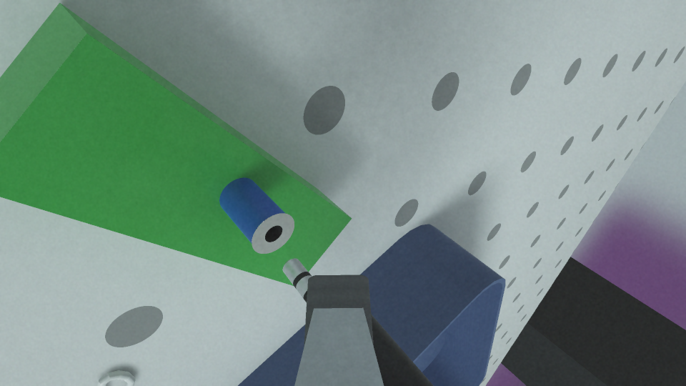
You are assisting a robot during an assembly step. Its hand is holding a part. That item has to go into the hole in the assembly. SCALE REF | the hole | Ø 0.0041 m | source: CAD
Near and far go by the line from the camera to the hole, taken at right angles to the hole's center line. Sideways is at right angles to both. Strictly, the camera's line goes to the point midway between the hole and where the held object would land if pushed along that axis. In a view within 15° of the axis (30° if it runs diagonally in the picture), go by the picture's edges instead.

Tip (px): (289, 264)
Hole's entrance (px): (273, 233)
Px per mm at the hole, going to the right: 5.0
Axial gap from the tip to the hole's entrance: 9.6 mm
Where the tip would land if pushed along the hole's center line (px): (263, 233)
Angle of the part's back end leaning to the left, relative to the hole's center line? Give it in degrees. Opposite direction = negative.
+3
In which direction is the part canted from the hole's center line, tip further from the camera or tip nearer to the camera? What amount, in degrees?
Further, 1°
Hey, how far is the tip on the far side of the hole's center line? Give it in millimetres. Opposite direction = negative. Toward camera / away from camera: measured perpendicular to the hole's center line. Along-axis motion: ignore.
-2.2
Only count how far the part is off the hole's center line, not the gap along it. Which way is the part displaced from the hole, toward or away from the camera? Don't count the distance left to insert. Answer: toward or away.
toward
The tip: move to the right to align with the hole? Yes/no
Yes
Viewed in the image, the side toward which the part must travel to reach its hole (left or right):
Right
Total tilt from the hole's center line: 3°
